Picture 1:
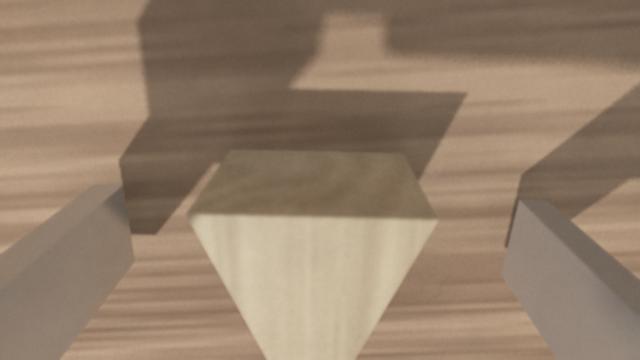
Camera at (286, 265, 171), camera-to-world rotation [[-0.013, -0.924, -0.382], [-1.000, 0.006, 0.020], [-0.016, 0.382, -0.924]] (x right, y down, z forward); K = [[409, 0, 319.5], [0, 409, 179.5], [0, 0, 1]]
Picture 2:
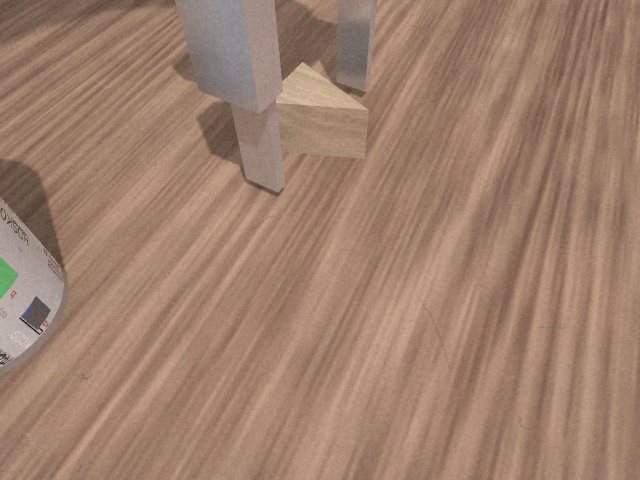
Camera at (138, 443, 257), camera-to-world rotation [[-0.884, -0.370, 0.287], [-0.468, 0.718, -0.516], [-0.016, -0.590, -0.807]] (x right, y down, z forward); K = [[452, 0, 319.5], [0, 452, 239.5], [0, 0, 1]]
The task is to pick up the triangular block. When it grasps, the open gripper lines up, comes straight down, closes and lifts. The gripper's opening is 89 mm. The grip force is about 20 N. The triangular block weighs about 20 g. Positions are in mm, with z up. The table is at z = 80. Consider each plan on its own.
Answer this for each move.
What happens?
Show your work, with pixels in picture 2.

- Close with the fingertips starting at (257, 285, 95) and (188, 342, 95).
Open fingertips: (266, 126) and (331, 249)
Their height above the table: 15 mm
Way in: a finger hits the triangular block at (277, 94).
Answer: A finger hits the triangular block on the way in.

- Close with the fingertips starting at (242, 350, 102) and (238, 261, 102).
Open fingertips: (216, 208) and (317, 100)
Their height above the table: 22 mm
Way in: a finger hits the triangular block at (332, 86).
Answer: A finger hits the triangular block on the way in.
